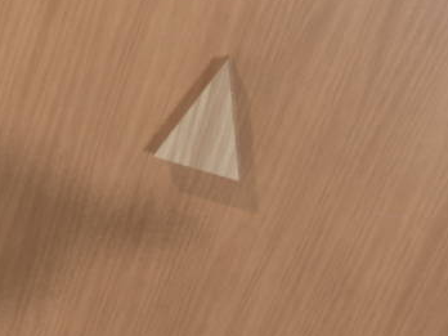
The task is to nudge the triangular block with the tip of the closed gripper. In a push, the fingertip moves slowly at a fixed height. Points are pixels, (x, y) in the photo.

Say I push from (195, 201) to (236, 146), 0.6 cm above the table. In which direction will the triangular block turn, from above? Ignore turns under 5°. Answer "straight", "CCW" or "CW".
CCW
